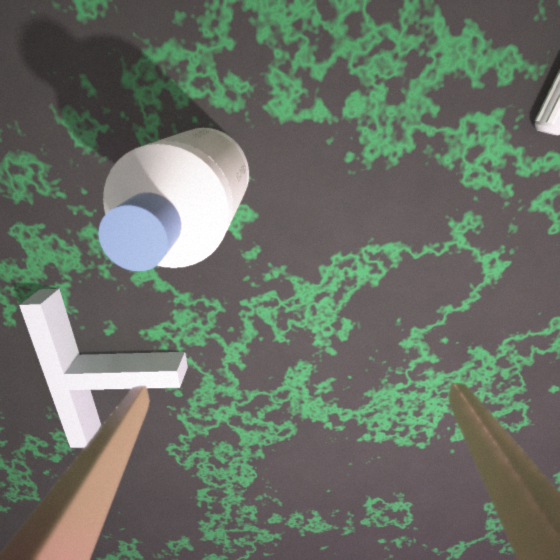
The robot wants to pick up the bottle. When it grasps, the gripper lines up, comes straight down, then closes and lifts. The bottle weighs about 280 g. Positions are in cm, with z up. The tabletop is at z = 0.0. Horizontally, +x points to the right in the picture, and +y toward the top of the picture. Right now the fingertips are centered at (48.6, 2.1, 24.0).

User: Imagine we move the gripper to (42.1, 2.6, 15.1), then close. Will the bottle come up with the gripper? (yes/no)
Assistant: yes

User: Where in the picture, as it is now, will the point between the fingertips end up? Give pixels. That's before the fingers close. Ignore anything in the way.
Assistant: (139, 239)
